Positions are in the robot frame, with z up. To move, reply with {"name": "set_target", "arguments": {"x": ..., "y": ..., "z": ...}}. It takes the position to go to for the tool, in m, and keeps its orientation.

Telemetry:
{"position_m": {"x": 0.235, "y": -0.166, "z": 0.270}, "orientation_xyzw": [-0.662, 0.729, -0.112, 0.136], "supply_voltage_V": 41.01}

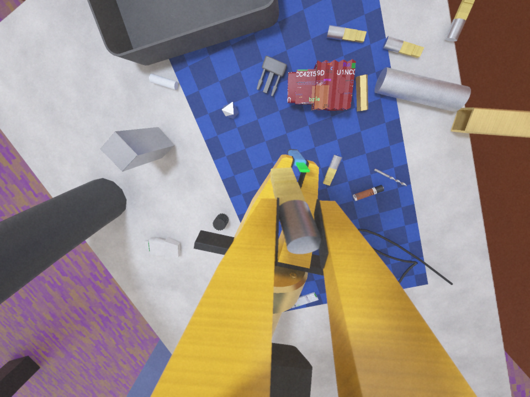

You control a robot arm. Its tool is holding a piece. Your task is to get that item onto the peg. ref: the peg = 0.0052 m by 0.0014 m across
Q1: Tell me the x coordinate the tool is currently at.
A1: 0.235 m
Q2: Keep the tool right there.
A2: {"name": "set_target", "arguments": {"x": 0.235, "y": -0.166, "z": 0.270}}
